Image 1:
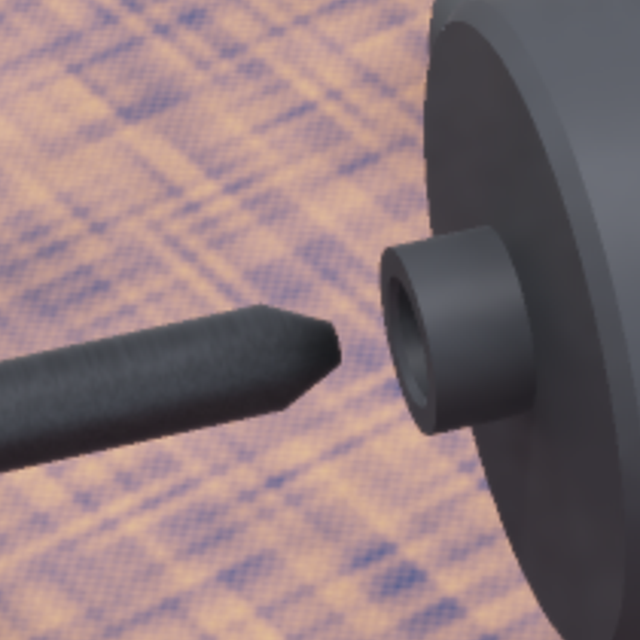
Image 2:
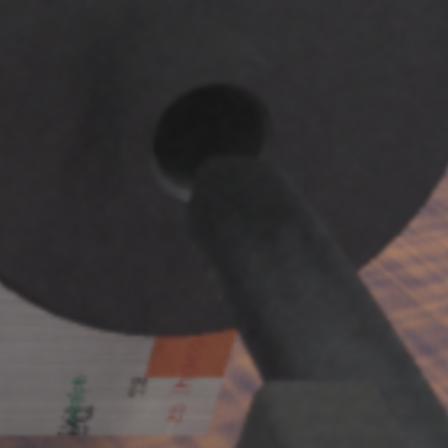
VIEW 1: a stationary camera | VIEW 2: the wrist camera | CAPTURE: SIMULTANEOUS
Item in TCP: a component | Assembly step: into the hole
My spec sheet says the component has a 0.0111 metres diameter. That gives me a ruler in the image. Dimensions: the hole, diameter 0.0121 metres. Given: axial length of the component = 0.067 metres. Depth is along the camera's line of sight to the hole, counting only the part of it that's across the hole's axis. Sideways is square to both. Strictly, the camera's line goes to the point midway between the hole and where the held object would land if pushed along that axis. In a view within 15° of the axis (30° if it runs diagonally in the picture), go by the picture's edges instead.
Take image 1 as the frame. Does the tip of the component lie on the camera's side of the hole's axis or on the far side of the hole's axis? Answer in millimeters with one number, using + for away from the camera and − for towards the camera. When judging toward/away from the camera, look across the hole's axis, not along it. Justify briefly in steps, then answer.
Image 1: tip at (335, 343), hole at (407, 341)
Image 2: tip at (218, 175), hole at (212, 144)
Let g be the gap along the axis, d the offset away from image 1's camera, and s the offset downward in image 1
s ≈ -1.4 mm
In image 1 it looks 7.2 mm out along the axis: 0.98 g + 0.21 d = 7.2
In image 2 it looks -1.2 mm across the axis (right is positive): -1.0 d - 0.02 s = -1.2
Solving: g = 7.1 mm, d = 1.2 mm
Answer: +1.2
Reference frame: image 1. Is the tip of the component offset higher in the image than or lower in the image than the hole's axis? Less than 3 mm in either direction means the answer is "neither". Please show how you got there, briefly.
Tip at (335, 343), hole at (407, 341)
Gap along the axis ≈ 7.1 mm
Pushed straight in, it lands at (402, 328)
Its miss has a component of 14.1 px up in the image
Scale that way ≈ 9.84 px/mm
Offset = 14.1 / 9.84 = 1.4 mm
Answer: neither
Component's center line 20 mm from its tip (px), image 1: (144, 385)
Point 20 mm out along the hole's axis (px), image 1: (218, 383)
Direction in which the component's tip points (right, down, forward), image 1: [0.96, -0.21, 0.18]
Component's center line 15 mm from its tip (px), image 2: (273, 263)
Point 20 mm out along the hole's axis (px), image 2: (283, 253)
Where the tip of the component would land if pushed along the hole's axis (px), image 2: (195, 141)
